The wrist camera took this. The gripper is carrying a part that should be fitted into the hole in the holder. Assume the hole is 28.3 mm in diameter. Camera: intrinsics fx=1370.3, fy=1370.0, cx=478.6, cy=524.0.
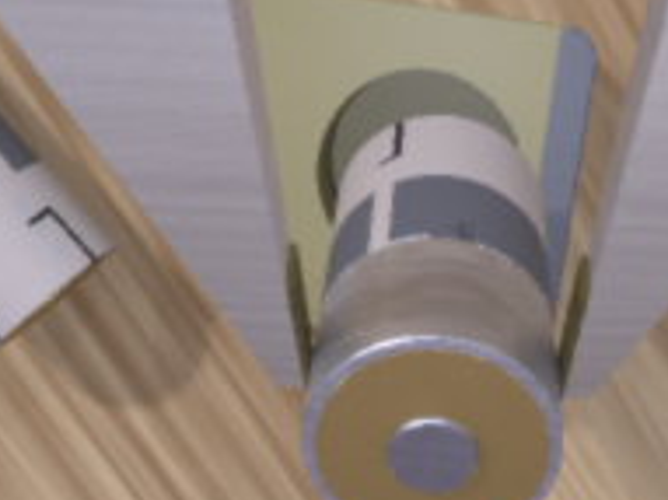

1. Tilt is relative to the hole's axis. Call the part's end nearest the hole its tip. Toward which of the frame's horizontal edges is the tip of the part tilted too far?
Toward the top edge
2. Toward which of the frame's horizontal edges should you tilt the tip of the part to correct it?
Toward the bottom edge
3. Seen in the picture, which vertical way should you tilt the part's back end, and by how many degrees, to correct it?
Up, 21°
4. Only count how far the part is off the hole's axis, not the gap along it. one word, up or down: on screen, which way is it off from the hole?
down
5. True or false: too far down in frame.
True
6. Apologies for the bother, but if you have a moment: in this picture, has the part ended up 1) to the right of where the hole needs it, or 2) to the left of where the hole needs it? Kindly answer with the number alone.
1
